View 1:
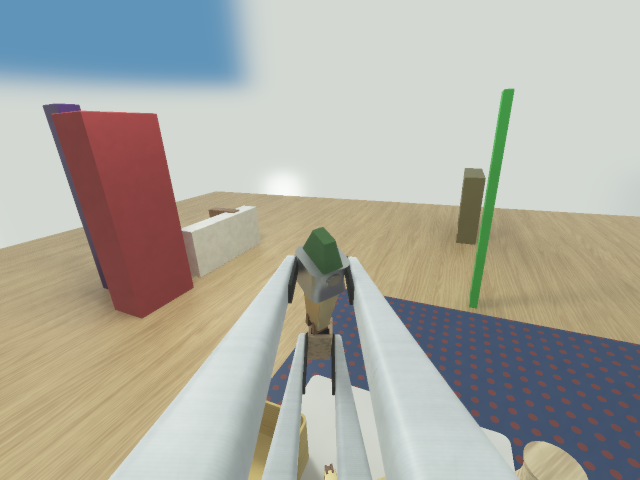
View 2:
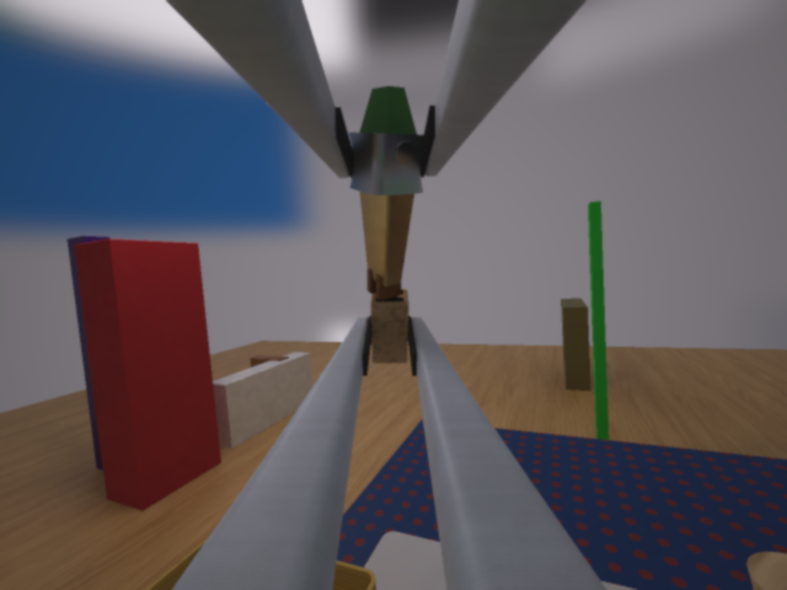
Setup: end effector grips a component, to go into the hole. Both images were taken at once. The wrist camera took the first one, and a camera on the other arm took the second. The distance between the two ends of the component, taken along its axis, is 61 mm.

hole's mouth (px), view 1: [320, 326]
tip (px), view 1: [316, 325]
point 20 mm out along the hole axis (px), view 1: [321, 302]
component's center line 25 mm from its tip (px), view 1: [319, 295]
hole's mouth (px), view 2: [389, 295]
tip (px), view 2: [383, 293]
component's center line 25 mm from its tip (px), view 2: [385, 221]
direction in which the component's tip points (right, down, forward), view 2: [-0.03, 0.91, 0.41]
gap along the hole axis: 1.0 mm
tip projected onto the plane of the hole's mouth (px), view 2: [384, 296]
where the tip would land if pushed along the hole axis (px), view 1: [316, 327]
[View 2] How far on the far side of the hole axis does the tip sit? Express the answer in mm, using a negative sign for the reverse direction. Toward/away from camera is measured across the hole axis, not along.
-0.6
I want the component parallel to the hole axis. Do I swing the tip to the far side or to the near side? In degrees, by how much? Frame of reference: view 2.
0°
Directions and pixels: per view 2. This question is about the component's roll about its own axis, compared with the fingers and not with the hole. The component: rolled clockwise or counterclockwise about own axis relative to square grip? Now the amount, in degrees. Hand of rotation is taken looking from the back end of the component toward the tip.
31° counterclockwise
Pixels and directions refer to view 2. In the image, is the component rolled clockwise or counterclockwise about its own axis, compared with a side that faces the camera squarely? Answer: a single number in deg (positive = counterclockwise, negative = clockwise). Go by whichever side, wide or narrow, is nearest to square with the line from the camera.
31
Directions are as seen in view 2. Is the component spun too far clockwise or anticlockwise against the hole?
anticlockwise
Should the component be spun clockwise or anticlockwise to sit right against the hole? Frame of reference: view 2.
clockwise
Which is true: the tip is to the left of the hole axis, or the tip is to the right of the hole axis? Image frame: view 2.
left
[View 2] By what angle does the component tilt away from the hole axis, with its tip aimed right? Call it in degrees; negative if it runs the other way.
-1
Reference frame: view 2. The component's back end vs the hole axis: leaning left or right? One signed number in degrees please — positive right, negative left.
1
